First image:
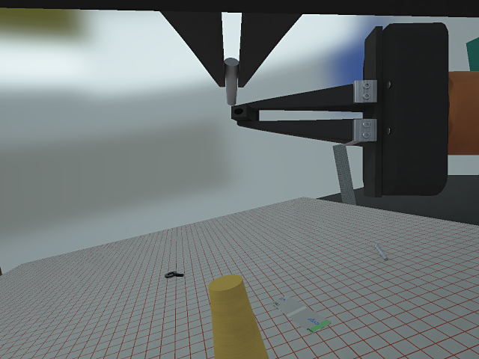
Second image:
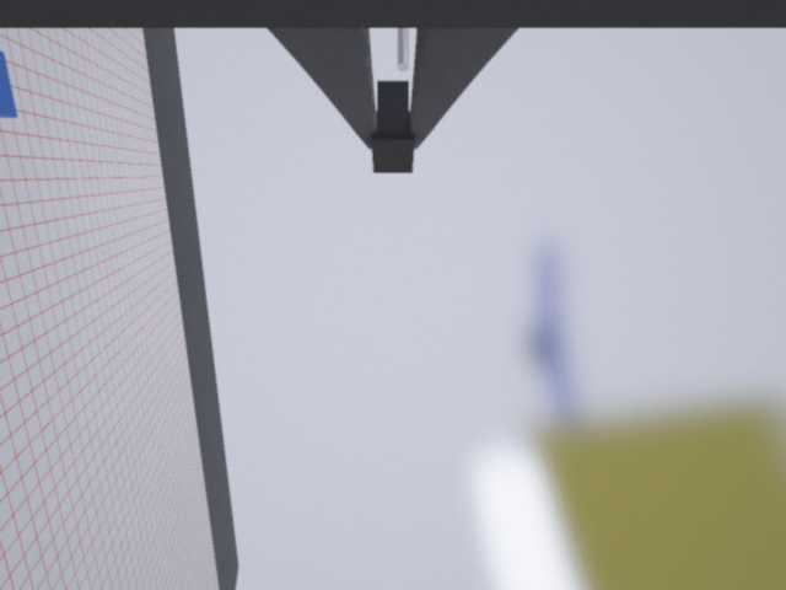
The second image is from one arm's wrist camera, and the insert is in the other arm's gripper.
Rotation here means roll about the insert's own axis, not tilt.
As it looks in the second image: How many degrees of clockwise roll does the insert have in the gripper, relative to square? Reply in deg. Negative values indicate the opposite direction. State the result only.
-6
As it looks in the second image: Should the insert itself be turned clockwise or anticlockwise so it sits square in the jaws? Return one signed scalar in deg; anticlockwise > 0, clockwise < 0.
-6
